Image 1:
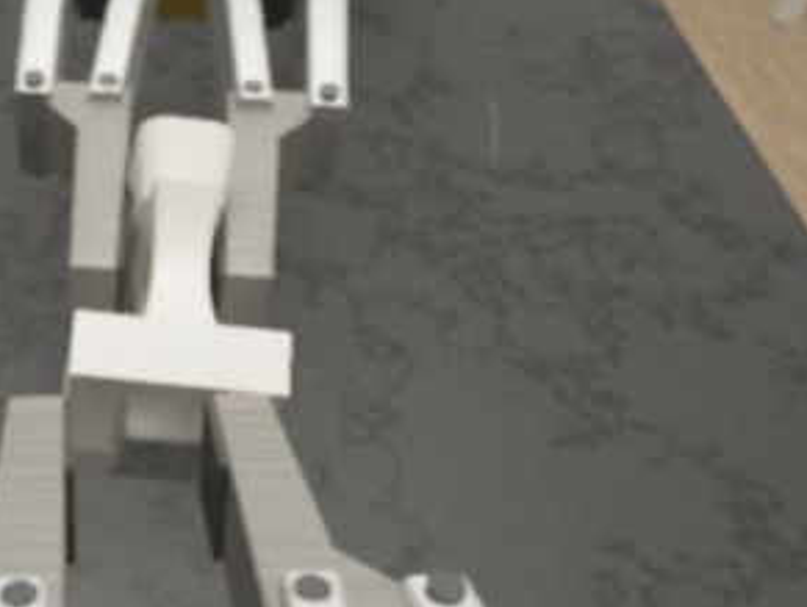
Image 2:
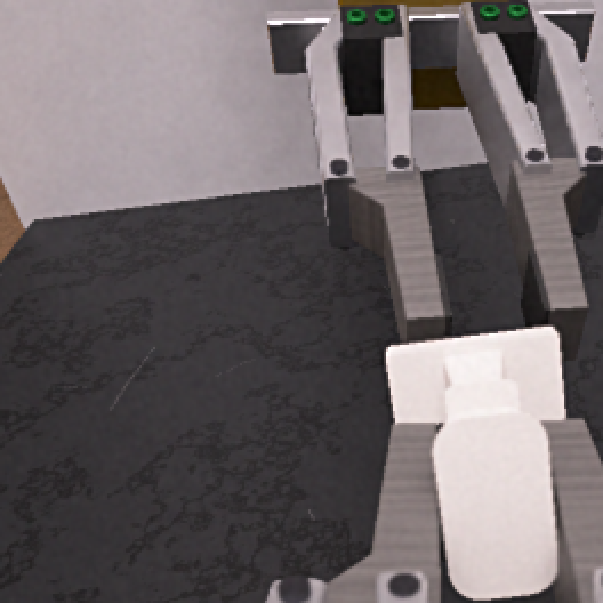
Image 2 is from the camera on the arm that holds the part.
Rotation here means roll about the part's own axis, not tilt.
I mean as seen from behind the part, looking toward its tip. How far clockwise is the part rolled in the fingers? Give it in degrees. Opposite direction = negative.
-6

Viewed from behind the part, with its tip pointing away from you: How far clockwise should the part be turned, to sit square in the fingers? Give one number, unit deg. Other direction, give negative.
+6

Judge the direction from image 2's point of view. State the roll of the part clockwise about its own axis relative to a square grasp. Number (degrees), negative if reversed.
-6

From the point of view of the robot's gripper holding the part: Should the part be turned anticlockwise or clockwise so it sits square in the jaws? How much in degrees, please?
clockwise, 6 deg
